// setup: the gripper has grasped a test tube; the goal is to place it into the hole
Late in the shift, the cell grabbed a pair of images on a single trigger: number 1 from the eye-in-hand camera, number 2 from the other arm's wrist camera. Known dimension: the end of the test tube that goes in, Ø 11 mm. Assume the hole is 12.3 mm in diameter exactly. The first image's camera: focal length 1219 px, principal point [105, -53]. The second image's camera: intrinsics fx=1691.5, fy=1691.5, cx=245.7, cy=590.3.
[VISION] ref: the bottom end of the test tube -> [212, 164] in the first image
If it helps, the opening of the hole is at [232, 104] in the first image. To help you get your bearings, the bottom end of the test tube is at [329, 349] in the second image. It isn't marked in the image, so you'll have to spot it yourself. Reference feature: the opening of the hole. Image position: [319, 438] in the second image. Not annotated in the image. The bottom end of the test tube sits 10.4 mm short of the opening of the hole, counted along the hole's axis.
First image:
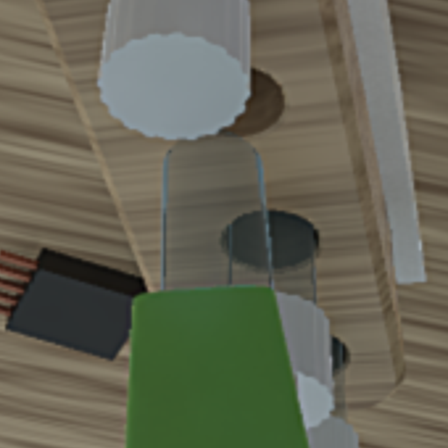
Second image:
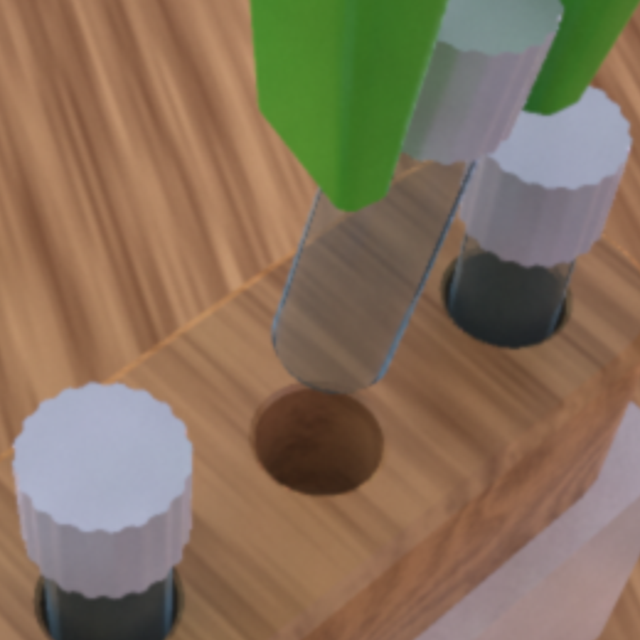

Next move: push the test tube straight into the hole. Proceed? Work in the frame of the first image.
Not yet. Swing the test tube's rear end 3 deg to the left and 8 deg away from the viewer, pivoting on its tip. Shift the test tube 2.1 mm to the right and 1.3 mm away from the viewer. Then push it straight in.
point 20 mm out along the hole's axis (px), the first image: [230, 243]
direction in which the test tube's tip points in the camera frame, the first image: [0.05, -0.51, 0.86]
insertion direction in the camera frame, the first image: [0.09, -0.63, 0.77]
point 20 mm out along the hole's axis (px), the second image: [340, 302]
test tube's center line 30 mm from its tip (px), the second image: [426, 95]
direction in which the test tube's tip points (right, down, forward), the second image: [-0.20, 0.51, 0.84]
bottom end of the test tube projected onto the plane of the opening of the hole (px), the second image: [319, 416]
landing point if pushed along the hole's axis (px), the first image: [214, 96]
